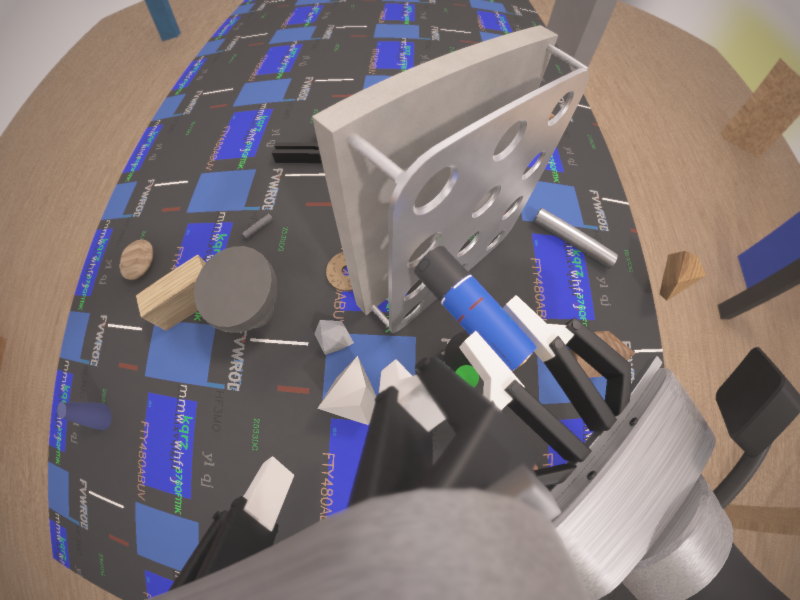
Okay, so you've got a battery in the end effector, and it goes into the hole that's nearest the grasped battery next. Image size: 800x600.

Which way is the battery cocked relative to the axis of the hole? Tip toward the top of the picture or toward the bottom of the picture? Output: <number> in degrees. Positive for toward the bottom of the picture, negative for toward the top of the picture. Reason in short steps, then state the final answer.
Tip at (429, 259)
50 mm back along its center line: (494, 331)
If it were straight, that would be at (497, 328)
The difference has a component of 4.1 px toward the bottom of the picture
At about 2.01 px/mm, that's 4.1 / 2.01 = 2.0 mm
Its back end leans asin(2.0 / 50) = 2° that way, so its tip points toward the top of the picture
So: -2
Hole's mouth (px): (425, 250)
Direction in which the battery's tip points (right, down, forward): [-0.64, -0.73, 0.26]
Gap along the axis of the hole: 4.7 mm
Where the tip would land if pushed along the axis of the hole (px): (422, 253)
